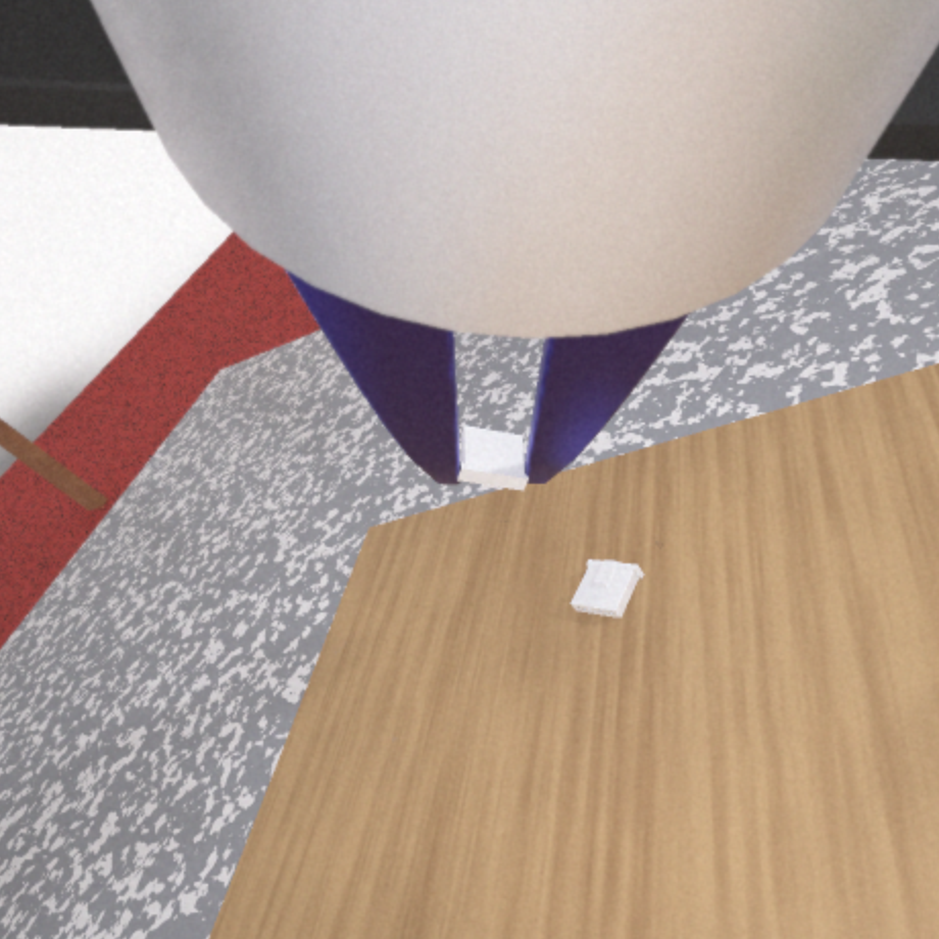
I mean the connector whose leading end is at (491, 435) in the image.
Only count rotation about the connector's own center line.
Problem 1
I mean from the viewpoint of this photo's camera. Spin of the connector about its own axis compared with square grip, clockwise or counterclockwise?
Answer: clockwise
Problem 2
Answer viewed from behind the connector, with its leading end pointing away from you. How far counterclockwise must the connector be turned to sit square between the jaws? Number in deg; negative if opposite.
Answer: +14.0
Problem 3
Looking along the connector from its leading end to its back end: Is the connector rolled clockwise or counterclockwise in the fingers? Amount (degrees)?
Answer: counterclockwise, 14.0°
